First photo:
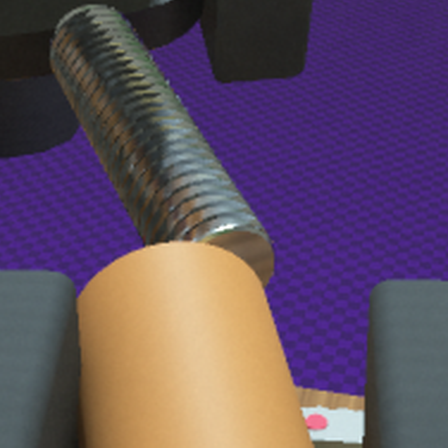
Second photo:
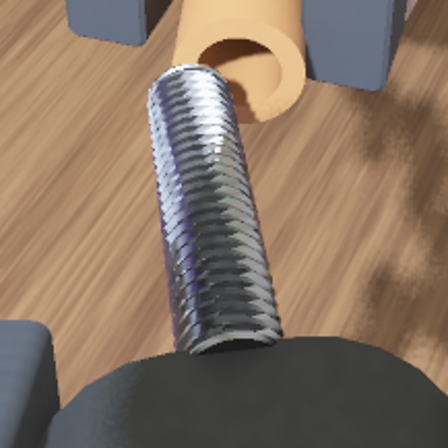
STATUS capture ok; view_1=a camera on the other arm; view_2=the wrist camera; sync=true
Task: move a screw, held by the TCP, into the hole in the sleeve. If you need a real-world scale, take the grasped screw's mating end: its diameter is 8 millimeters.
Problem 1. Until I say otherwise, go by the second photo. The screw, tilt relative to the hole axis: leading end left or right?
left

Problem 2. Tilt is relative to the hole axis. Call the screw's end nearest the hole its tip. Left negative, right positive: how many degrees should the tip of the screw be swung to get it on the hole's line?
11°

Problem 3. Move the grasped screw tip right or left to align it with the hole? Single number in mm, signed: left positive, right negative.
-4.4

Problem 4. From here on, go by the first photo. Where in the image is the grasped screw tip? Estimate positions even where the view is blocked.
(225, 275)

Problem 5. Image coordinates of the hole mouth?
(168, 323)

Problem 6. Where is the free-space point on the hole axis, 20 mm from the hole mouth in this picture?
(130, 143)

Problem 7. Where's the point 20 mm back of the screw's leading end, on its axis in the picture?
(131, 114)

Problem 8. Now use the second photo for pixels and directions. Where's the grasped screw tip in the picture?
(188, 95)

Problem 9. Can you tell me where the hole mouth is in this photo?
(238, 73)

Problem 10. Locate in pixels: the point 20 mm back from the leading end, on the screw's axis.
(214, 248)

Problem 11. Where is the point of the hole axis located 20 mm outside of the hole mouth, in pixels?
(223, 223)

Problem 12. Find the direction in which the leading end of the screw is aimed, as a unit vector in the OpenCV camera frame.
[-0.16, -0.53, 0.84]

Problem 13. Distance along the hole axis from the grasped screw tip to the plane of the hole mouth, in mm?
3.6 mm

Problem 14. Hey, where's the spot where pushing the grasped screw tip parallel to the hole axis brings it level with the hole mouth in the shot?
(192, 71)

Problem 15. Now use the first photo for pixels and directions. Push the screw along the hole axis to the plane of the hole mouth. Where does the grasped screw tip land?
(236, 313)
